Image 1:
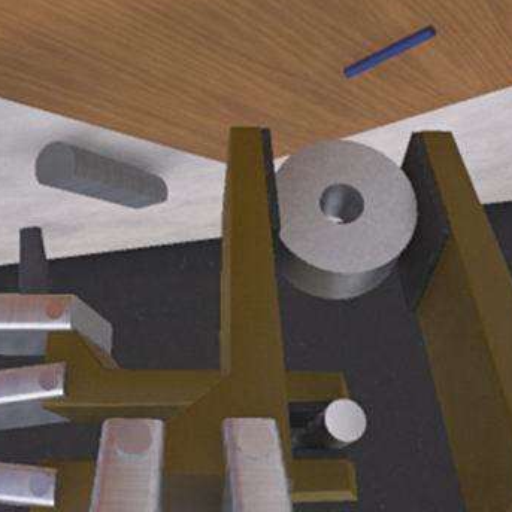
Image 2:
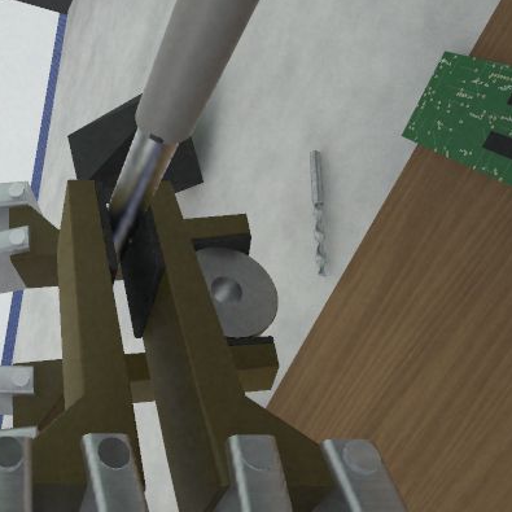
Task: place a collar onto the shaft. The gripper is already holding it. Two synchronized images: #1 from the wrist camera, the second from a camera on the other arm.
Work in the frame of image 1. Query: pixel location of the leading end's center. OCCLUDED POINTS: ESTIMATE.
(330, 234)
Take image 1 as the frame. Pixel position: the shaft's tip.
(345, 420)
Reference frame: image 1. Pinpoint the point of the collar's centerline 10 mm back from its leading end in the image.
(337, 214)
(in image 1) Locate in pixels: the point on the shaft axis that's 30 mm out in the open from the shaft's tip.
(390, 386)
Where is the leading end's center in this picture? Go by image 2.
(226, 290)
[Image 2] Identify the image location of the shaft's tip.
(96, 279)
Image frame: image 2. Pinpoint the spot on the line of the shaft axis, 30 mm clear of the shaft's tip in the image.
(78, 320)
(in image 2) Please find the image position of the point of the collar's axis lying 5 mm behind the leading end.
(220, 298)
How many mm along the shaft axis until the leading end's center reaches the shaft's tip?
4.2 mm
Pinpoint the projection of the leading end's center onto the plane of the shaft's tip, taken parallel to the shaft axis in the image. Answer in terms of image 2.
(232, 283)
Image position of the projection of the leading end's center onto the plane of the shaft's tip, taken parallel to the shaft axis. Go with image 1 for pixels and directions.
(326, 242)
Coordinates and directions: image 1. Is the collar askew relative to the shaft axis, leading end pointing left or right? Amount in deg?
right, 3.8°
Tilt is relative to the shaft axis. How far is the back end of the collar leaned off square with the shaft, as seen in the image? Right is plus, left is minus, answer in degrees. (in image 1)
-3.8°
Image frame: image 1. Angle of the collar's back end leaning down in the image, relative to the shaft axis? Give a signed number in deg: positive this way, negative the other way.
0.1
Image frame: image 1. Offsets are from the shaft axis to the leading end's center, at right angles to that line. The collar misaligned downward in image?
No
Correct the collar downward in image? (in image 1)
Yes
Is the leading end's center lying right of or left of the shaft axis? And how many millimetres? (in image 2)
right, 33.2 mm
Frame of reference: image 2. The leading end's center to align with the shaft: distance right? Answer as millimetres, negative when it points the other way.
-33.2
